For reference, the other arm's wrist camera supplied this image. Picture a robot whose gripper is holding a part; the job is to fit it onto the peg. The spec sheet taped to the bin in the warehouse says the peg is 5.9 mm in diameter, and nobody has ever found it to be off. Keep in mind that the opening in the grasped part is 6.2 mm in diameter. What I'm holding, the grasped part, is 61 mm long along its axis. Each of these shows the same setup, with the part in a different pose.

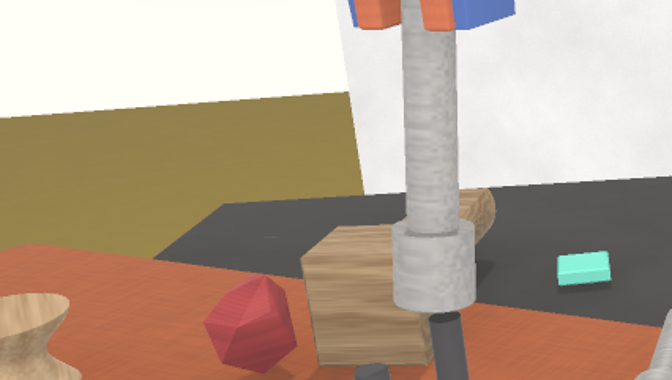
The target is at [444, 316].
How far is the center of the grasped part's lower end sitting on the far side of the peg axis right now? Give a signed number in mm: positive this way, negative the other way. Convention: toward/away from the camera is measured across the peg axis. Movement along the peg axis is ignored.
0.4
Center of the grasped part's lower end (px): [434, 300]

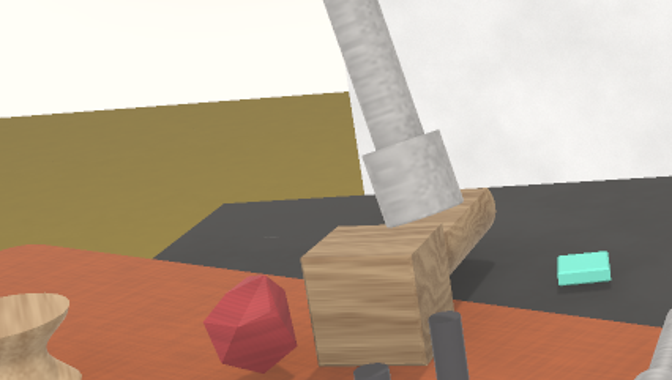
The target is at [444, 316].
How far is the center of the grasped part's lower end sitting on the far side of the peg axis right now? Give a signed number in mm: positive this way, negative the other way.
5.8
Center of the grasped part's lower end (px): [425, 215]

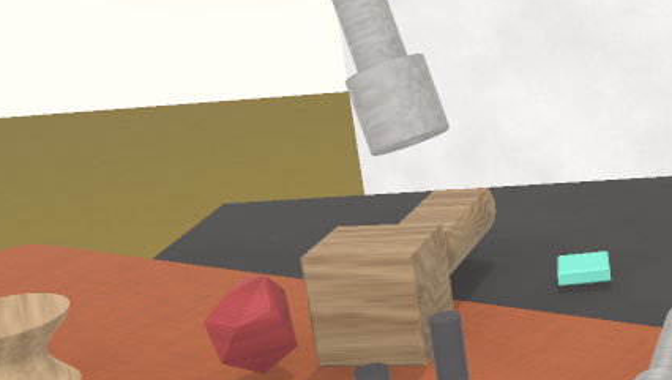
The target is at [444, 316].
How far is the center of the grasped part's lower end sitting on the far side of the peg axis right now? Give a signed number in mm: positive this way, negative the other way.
4.1
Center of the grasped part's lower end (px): [411, 142]

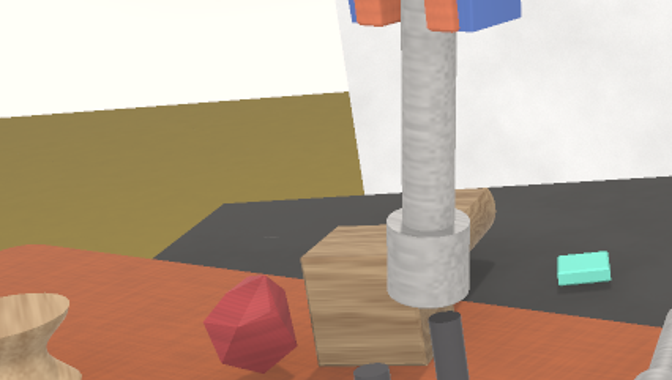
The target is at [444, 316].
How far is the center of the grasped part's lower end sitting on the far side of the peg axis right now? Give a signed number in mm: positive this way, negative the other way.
2.1
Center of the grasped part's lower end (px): [428, 290]

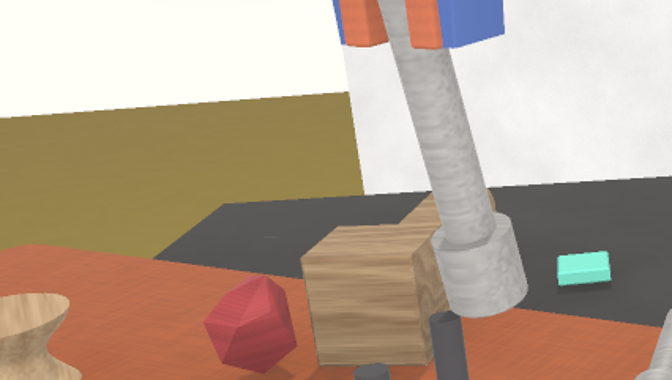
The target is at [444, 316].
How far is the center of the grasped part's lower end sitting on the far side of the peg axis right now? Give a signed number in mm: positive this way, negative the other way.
2.9
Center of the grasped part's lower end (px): [489, 297]

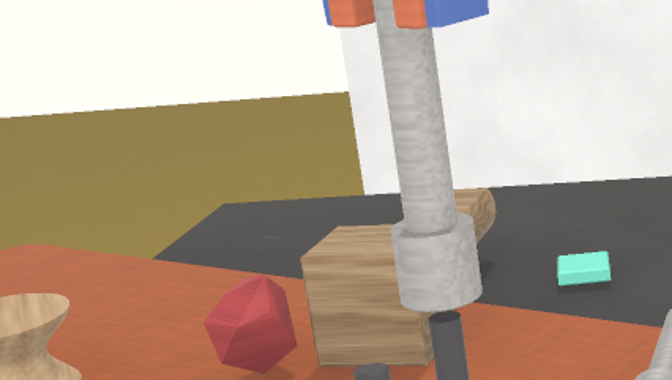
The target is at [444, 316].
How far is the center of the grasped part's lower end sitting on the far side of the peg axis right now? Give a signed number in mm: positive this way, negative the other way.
0.0
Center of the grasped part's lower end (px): [441, 297]

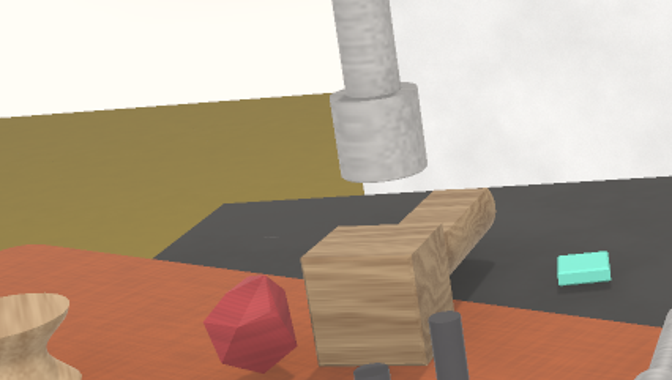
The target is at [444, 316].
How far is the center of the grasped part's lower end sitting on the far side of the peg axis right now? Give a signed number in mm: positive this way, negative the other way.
-6.1
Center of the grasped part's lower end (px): [384, 171]

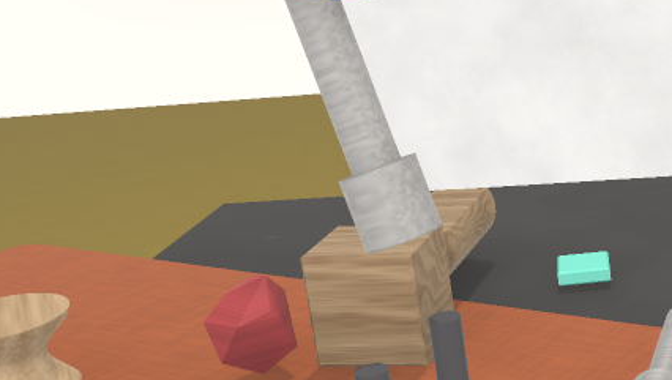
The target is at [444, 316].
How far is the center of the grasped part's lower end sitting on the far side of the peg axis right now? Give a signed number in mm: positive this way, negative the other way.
5.3
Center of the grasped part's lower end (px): [404, 238]
